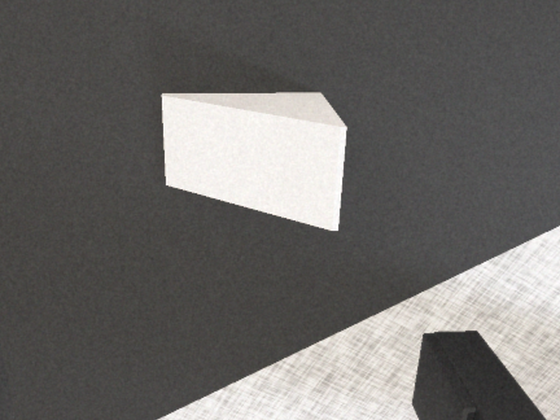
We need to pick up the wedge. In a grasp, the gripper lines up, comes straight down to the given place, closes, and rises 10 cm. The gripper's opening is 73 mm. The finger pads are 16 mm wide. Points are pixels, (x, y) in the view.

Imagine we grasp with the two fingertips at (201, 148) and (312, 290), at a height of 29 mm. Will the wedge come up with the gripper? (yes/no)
no
